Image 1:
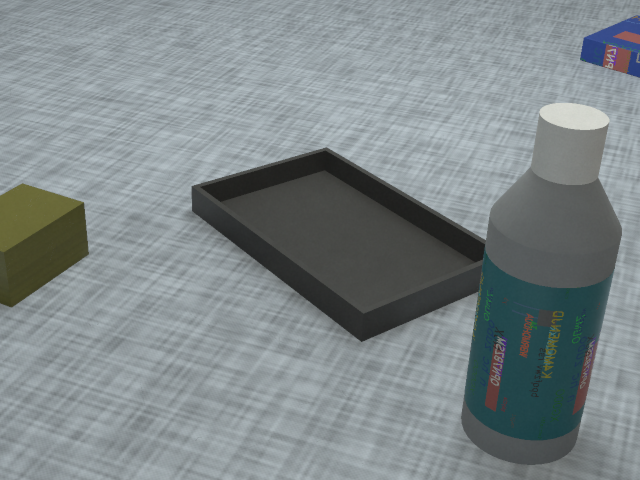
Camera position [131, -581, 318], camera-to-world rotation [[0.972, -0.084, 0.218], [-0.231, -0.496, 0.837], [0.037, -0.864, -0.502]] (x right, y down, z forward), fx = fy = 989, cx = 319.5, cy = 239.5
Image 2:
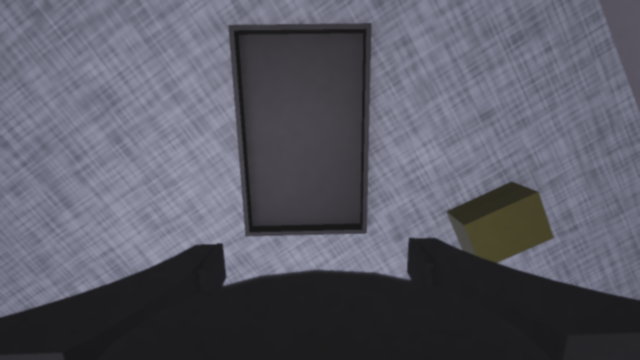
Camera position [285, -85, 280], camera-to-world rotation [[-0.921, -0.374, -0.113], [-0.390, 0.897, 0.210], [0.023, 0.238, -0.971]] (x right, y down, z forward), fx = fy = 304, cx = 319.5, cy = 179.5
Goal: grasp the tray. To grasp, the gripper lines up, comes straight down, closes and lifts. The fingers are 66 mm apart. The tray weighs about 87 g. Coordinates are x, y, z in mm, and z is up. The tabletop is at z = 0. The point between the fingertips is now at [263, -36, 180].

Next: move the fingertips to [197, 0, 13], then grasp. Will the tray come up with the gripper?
No
